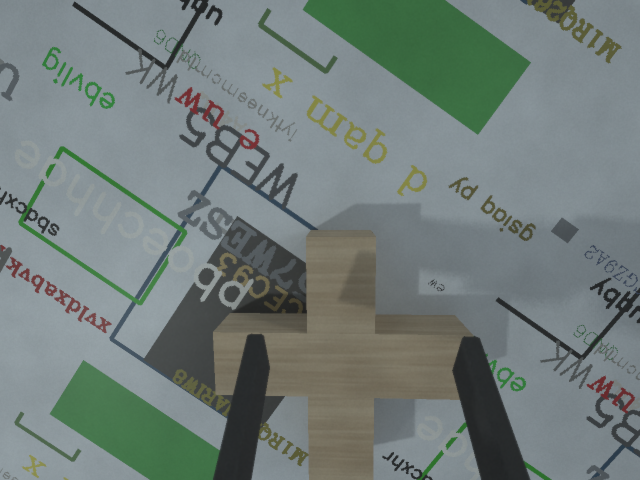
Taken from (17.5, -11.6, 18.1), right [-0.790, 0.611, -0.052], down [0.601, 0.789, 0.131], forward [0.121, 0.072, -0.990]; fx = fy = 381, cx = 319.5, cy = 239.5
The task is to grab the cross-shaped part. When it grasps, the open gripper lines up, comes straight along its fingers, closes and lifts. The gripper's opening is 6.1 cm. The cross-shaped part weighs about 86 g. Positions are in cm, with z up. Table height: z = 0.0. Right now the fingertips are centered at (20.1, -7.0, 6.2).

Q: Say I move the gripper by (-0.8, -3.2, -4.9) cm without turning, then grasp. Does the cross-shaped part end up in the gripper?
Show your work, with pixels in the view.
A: Open fingertips: (258, 239) and (395, 238)
Their height above the table: 1.4 cm
Way in: clear.
The fingers overlap it by 1.9 cm from their tips.
Width at the pads: 2.9 cm
Once gripped, the pads press on it head-on.
Weight: about 86 g
Center of mass: (340, 353)
The pads can hold that.
Answer: Yes.

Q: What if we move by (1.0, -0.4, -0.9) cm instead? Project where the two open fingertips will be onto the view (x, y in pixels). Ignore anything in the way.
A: (243, 344) and (416, 347)

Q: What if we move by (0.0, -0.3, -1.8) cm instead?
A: (271, 322) and (435, 324)

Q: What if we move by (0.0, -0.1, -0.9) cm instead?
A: (271, 337) and (446, 339)

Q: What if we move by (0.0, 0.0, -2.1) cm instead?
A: (278, 326) and (438, 328)

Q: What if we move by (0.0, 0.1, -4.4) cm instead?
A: (288, 310) and (427, 311)

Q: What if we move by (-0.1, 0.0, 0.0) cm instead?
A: (269, 347) and (457, 350)

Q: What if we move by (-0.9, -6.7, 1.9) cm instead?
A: (125, 165) and (356, 162)
